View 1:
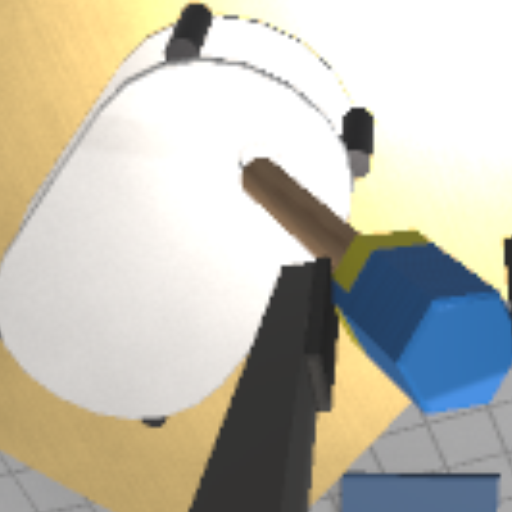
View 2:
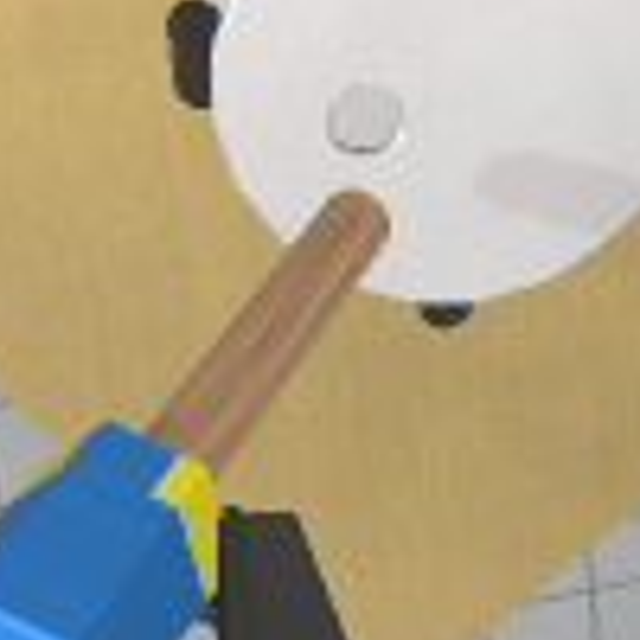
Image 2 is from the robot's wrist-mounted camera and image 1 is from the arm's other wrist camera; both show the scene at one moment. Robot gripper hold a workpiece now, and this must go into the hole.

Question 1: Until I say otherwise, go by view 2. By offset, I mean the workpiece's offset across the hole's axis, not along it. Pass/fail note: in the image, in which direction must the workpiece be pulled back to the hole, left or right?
Right

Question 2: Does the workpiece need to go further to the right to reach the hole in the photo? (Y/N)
Y

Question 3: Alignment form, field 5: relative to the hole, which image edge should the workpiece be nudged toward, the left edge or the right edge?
Right edge

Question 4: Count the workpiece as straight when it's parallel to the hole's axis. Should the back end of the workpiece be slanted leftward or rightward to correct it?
It should be slanted rightward.

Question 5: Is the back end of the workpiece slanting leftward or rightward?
It slants leftward.

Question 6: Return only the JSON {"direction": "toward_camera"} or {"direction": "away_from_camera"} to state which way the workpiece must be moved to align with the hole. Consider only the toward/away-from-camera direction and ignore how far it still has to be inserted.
{"direction": "toward_camera"}
